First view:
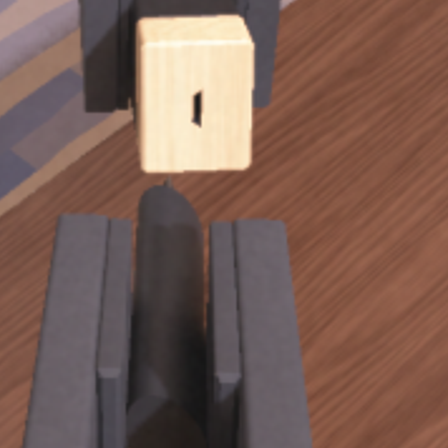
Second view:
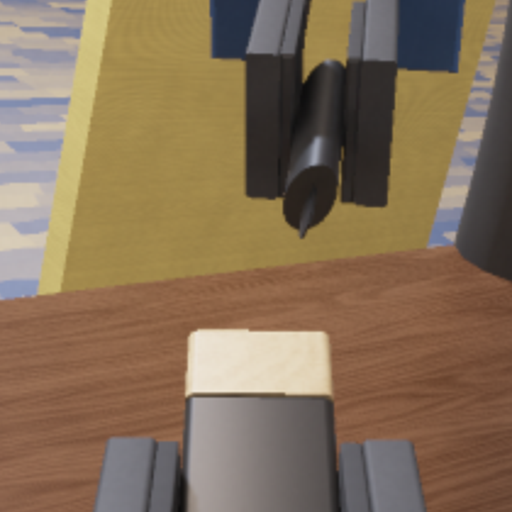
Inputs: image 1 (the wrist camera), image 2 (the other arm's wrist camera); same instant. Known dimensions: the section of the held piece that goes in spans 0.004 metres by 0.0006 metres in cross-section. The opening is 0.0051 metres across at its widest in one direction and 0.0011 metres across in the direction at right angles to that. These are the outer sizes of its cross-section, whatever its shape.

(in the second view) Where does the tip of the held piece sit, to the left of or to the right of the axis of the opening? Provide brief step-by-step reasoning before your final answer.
Tip at (305, 231), opening at (259, 387)
Gap along the axis ≈ 20.7 mm
Pushed straight in, it lands at (313, 376)
Its miss has a component of 54.1 px right
Scale that way ≈ 9.98 px/mm
Offset = 54.1 / 9.98 = 5.4 mm
So: Right

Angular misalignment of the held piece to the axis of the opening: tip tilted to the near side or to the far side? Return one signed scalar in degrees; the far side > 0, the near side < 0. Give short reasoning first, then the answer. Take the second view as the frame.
Tip at (305, 231)
30 mm back along its center line: (322, 100)
If it were straight, that would be at (298, 78)
The difference has a component of 20.3 px to the far side
At about 5.87 px/mm, that's 20.3 / 5.87 = 3.5 mm
Its tail end leans asin(3.5 / 30) = 7° that way, so its tip points to the near side
So: -7

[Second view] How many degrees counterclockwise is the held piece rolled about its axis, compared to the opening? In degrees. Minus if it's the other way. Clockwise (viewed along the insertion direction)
19

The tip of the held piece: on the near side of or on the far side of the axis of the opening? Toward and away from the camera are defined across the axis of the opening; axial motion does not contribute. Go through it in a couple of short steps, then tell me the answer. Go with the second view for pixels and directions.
The second view: tip at (305, 231), opening at (259, 387)
The first view: tip at (171, 184), opening at (197, 108)
Let g be the gap along the axis, d the offset away from the second view's camera, and s the offset to the right in the second view
s ≈ 5.4 mm
In the second view it looks 17.3 mm out along the axis: 0.78 g - 0.63 d + 0.02 s = 17.3
In the first view it looks 6.8 mm out along the axis: 0.47 g + 0.85 d - 0.25 s = 6.8
Solving: g = 20.6 mm, d = -1.8 mm
So: Near side

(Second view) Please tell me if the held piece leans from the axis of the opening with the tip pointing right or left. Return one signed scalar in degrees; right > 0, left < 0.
-6
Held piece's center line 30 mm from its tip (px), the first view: (167, 414)
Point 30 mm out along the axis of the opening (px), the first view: (236, 249)
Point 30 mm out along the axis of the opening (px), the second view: (258, 189)
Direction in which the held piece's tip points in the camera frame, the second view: [-0.14, 0.48, -0.86]
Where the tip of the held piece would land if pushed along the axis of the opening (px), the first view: (153, 96)
